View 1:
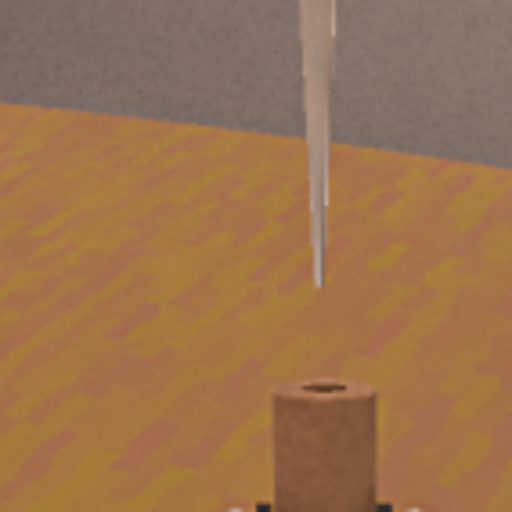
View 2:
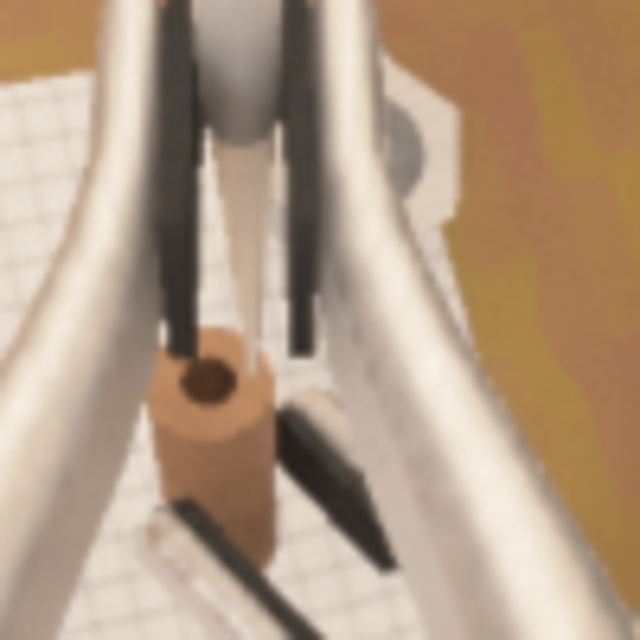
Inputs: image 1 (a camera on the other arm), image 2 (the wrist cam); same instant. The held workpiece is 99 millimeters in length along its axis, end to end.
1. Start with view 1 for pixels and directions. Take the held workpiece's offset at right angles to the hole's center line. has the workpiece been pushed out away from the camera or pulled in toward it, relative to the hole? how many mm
pulled in toward the camera, 7.1 mm
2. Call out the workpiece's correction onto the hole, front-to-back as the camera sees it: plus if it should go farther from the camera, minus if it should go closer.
+7.1 mm
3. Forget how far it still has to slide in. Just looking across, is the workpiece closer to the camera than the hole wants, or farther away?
closer
